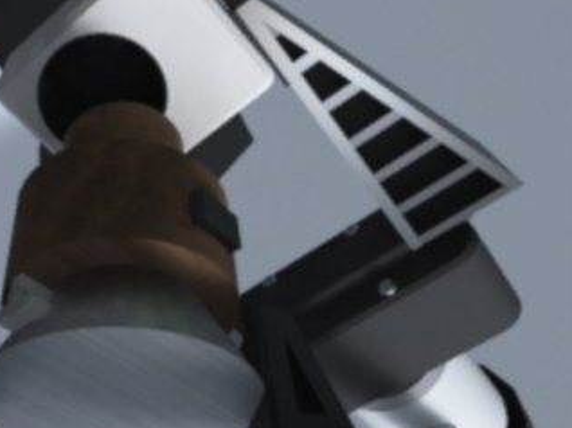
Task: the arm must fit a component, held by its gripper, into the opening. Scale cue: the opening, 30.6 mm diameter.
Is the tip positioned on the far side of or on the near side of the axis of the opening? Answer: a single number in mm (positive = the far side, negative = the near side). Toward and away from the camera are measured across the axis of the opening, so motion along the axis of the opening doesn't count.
10.5
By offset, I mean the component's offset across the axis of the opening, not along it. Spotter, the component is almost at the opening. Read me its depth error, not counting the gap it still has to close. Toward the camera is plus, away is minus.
-10.5 mm
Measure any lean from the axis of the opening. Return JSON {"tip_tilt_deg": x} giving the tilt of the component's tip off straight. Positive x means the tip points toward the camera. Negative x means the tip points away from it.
{"tip_tilt_deg": 18}
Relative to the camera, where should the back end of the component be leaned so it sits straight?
Toward the camera
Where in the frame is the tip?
(123, 146)
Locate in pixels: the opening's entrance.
(102, 97)
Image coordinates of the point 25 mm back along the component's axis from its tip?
(121, 223)
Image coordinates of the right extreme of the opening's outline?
(164, 99)
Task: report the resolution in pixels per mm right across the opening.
4.1
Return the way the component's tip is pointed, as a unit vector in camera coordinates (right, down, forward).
[0.02, -0.72, 0.70]
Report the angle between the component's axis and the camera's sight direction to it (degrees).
43°
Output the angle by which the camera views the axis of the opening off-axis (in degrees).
21°
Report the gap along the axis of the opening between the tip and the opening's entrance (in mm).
5.2 mm
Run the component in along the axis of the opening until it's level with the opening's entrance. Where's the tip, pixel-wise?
(123, 137)
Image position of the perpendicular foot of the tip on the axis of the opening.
(101, 105)
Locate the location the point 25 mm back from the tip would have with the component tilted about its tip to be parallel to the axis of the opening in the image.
(123, 194)
